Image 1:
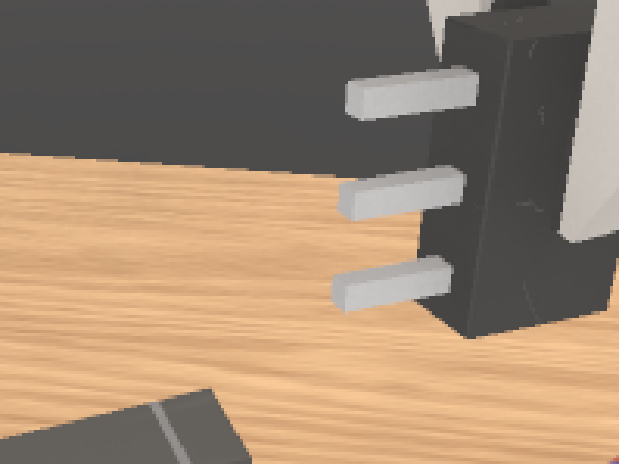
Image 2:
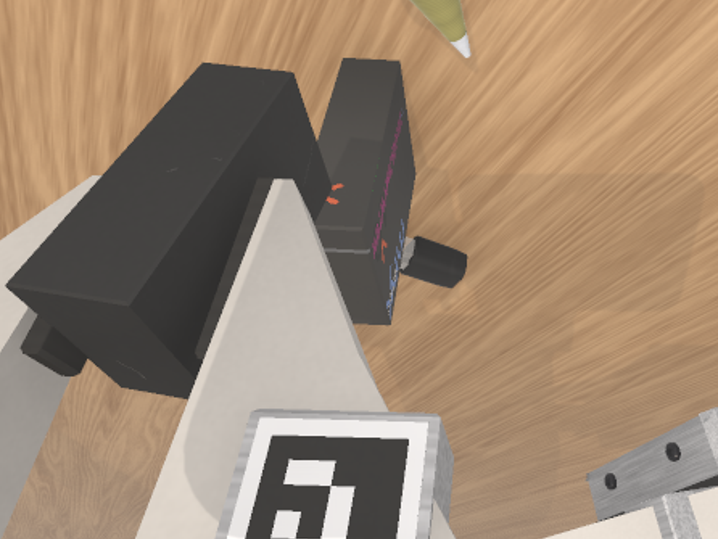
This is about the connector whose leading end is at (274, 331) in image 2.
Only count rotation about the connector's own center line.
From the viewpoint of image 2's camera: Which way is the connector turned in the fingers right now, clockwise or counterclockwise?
clockwise

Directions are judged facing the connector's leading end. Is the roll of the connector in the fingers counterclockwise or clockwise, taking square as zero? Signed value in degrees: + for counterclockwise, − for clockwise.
+8
